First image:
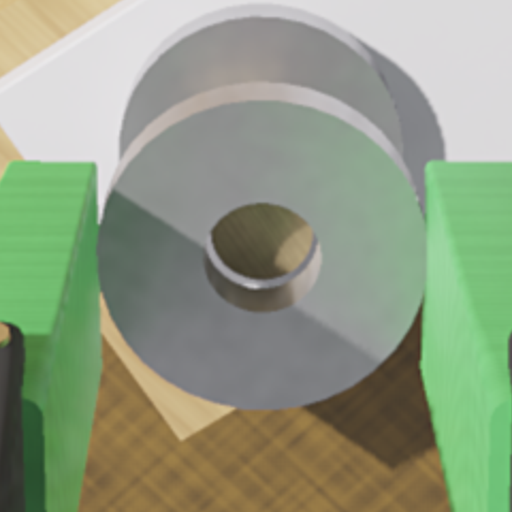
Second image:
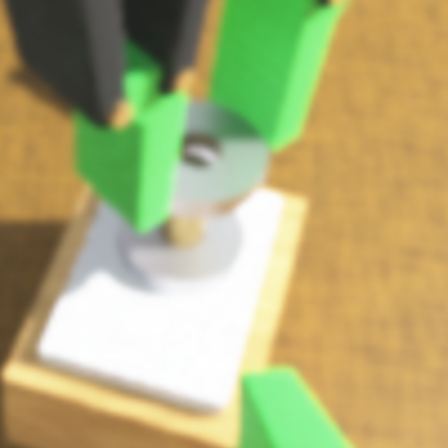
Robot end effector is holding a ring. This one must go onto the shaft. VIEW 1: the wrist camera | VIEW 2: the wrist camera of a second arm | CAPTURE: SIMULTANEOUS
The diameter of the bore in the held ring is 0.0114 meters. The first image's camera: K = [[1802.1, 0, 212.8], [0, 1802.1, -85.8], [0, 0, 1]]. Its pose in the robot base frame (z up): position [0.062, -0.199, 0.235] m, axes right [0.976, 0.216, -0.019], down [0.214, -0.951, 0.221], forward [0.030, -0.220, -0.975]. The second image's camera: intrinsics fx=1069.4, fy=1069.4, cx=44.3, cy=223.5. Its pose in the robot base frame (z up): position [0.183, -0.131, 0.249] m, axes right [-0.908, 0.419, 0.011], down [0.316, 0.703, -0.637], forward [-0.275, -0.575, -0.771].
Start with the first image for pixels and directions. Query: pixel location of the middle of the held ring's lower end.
(261, 234)
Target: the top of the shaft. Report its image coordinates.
(261, 232)
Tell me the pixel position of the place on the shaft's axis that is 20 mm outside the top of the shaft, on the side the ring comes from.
(263, 320)
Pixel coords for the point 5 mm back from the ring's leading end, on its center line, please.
(261, 255)
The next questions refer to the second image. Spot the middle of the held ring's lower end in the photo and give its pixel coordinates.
(194, 166)
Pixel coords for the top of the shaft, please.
(193, 169)
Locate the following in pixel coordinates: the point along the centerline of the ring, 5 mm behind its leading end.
(197, 151)
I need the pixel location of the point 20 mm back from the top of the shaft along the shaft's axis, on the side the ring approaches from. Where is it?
(203, 107)
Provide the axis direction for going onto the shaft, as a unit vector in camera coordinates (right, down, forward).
[-0.01, 0.64, 0.77]
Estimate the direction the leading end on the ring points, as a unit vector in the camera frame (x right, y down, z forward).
[-0.01, 0.64, 0.77]
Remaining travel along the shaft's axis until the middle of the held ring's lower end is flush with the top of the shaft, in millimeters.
1 mm
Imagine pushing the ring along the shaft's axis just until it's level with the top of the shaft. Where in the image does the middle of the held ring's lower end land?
(194, 169)
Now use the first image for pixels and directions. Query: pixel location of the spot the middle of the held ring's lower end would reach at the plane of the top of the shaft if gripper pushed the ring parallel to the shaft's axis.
(261, 229)
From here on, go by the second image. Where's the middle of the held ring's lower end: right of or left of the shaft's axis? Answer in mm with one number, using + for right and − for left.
0
